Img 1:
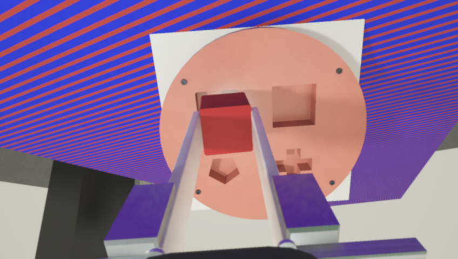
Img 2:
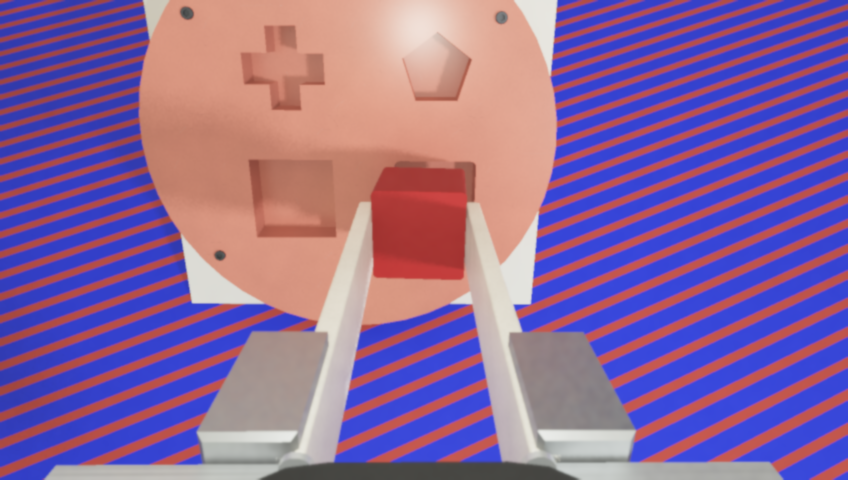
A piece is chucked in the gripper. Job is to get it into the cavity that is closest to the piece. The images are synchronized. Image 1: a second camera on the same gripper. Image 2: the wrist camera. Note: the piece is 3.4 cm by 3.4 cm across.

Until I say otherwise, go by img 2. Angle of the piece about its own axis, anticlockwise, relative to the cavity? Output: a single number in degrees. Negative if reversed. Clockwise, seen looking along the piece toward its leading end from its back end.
0

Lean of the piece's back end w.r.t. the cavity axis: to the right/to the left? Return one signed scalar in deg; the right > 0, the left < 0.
-3

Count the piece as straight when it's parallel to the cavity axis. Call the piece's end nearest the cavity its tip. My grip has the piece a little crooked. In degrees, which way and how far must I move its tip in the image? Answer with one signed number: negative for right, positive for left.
3°

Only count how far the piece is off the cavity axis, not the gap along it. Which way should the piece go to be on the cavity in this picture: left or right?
right

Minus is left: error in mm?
-5 mm
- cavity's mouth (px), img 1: (218, 111)
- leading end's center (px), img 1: (224, 114)
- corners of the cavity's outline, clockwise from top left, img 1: (194, 92), (238, 89), (241, 129), (199, 132)
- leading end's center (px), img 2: (423, 206)
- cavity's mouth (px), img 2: (434, 200)
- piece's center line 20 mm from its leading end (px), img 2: (420, 223)
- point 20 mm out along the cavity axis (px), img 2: (436, 215)
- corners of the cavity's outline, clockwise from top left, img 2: (394, 161), (476, 161), (473, 237), (395, 237)
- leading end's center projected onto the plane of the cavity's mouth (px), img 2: (423, 200)
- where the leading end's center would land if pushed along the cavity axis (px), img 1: (224, 111)

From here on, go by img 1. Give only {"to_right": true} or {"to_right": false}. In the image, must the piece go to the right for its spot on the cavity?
{"to_right": false}

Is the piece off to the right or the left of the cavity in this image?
The right
